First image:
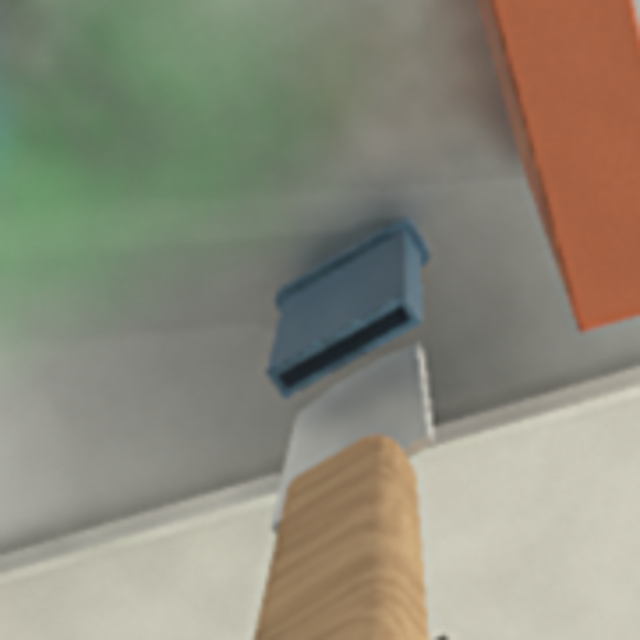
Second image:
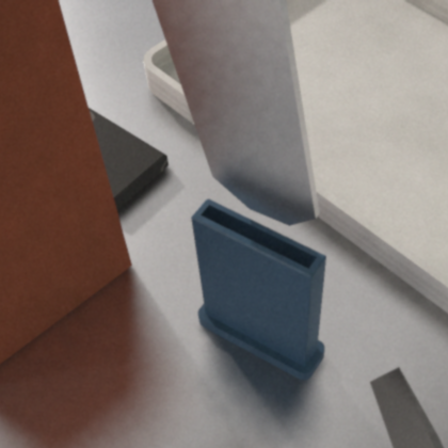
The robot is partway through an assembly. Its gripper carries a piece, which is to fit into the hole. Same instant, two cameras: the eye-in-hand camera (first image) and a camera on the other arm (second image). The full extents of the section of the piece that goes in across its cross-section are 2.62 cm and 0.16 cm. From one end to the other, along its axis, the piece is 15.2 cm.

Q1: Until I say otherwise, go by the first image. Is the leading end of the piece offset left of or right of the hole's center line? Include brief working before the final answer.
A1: Tip at (360, 372), hole at (343, 347)
Gap along the axis ≈ 0.7 mm
Pushed straight in, it lands at (360, 371)
Its miss has a component of 19.0 px right
Scale that way ≈ 5.25 px/mm
Offset = 19.0 / 5.25 = 3.6 mm
Final answer: right

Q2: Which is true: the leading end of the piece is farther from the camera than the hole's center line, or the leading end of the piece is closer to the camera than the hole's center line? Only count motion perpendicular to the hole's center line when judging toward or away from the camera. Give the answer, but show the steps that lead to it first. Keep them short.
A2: The first image: tip at (360, 372), hole at (343, 347)
The second image: tip at (270, 216), hole at (257, 235)
Let g be the gap along the axis, d the offset away from the first image's camera, and s the offset to the right in the first image
s ≈ 3.6 mm
In the first image it looks 4.2 mm out along the axis: 0.37 g + 0.93 d - 0.02 s = 4.2
In the second image it looks 4.3 mm out along the axis: 0.61 g + 0.26 d + 0.75 s = 4.3
Solving: g = 0.8 mm, d = 4.3 mm
Final answer: farther

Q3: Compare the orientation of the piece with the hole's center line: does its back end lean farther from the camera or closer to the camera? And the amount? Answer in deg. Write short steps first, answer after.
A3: If it were straight, the piece would be seen about 23° from end-on
It's seen about 14° from end-on
Its back end leans 23 - 14 = 9° closer to the camera, so its tip points farther from the camera
Final answer: 9° closer
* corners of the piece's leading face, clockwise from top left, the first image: (335, 384), (382, 356), (385, 360), (338, 388)
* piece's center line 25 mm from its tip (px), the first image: (357, 407)
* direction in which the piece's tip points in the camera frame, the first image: [-0.08, -0.28, 0.96]
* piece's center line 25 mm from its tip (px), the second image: (250, 140)
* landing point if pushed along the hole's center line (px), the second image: (270, 218)

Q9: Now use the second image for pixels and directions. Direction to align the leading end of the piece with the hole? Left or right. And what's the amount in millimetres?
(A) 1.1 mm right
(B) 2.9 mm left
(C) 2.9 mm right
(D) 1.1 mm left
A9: B
